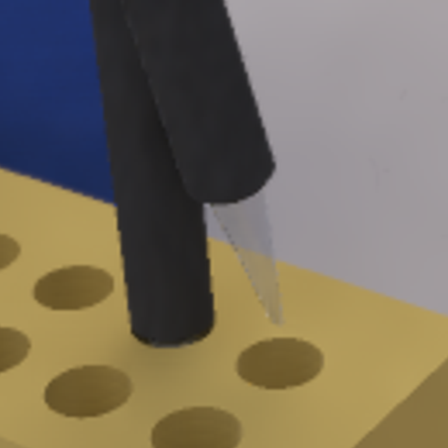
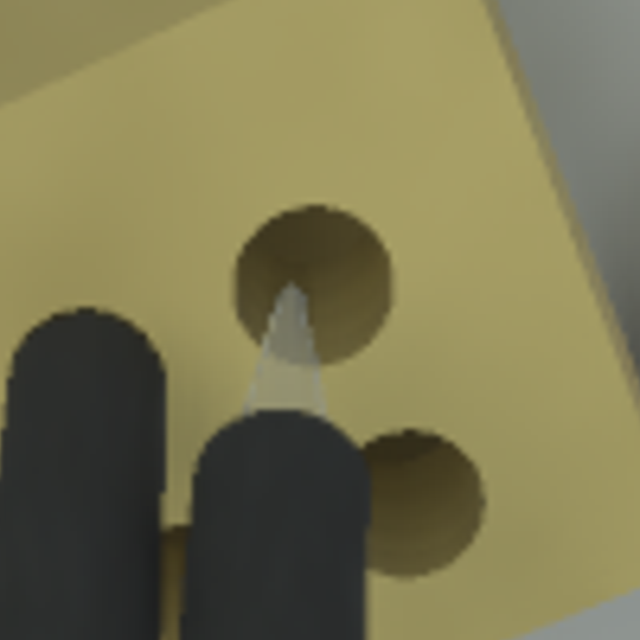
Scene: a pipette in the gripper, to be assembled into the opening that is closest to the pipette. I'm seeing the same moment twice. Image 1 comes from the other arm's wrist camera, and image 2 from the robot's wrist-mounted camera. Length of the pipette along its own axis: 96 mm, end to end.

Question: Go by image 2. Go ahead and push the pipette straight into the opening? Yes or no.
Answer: No. Swing the pipette's rear end 4° right and 11° closer to the camera, pivoting on its leading end. Move the pipette 1 mm right. Then guide it straight in.
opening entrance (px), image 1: [279, 362]
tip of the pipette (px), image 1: [278, 322]
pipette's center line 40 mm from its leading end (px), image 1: [181, 27]
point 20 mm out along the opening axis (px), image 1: [268, 215]
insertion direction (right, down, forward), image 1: [0.09, 0.85, 0.52]
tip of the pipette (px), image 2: [291, 295]
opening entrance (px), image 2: [313, 287]
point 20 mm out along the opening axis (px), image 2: [323, 405]
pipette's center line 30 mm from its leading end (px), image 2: [276, 579]
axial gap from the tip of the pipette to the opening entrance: 4 mm
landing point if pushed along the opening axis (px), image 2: [289, 271]
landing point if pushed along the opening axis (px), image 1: [280, 353]
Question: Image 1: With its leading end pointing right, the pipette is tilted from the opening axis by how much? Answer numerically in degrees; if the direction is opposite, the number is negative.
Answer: 11
